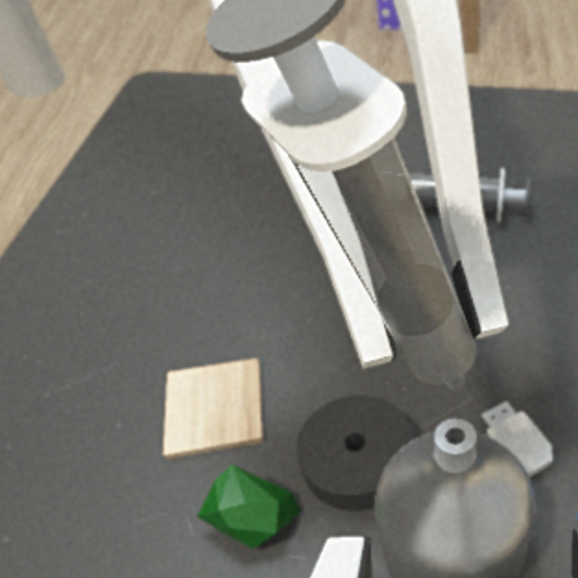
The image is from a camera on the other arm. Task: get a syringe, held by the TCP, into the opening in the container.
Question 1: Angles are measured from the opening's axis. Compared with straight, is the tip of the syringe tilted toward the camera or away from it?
The tip is tilted 5° away from the camera.
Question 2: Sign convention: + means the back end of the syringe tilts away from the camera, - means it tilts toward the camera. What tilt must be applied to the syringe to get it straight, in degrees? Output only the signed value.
+5
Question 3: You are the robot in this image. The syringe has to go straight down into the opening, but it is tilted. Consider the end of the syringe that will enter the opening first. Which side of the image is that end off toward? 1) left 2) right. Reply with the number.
2
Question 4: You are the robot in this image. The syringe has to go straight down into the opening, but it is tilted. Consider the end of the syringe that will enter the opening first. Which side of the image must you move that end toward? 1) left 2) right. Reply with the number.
1
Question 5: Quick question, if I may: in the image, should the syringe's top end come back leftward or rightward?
It should come back 15° rightward.
